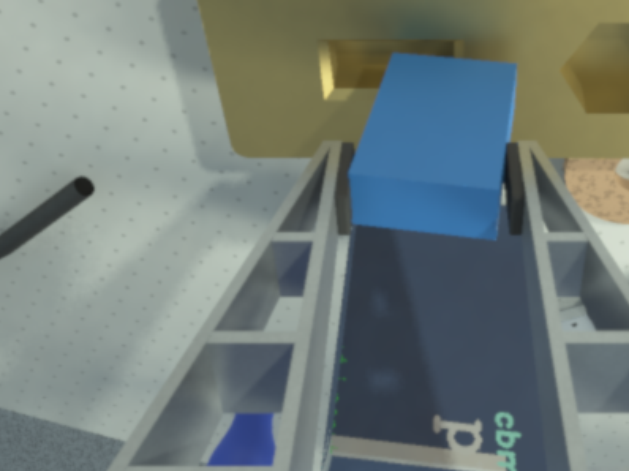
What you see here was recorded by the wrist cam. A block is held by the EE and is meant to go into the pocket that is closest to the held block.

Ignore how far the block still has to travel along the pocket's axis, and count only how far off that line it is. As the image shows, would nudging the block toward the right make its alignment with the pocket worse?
Yes
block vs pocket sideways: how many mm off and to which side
14.1 mm, right
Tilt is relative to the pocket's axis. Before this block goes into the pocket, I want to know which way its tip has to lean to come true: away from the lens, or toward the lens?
Toward the lens
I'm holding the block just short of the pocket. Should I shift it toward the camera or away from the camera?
I should shift it away from the camera.
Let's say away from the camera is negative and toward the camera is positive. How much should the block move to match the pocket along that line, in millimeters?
-0.7 mm
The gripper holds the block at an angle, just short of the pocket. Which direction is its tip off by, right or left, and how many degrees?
Right, 8.2 degrees
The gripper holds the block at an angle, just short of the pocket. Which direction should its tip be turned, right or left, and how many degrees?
Left, 8.2 degrees
